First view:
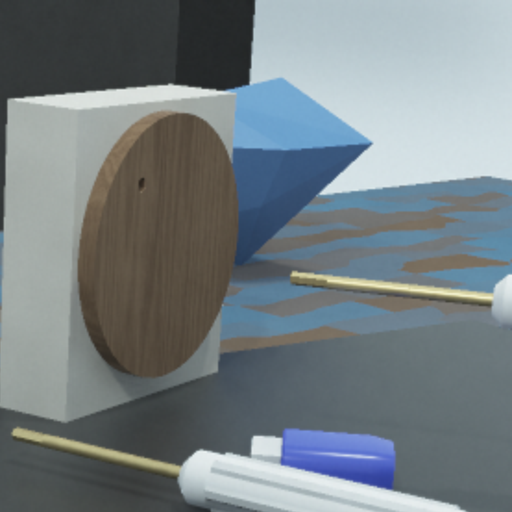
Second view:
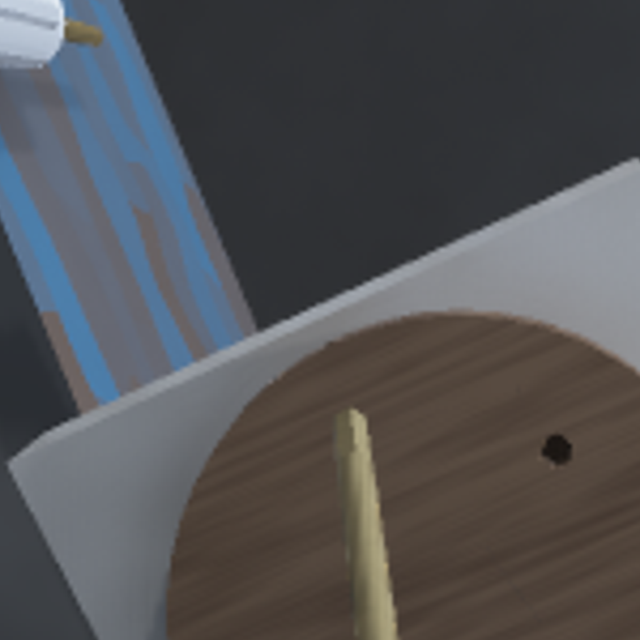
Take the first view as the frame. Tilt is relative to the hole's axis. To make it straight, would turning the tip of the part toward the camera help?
No
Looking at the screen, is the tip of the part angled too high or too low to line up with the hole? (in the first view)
Too low
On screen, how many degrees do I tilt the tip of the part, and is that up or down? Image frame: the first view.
3.6°, up
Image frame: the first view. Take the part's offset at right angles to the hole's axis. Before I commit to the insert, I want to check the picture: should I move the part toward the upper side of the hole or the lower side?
Move it toward the upper side in the picture.
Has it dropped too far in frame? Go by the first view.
Yes
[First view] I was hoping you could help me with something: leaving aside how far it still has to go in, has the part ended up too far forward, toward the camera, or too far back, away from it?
forward
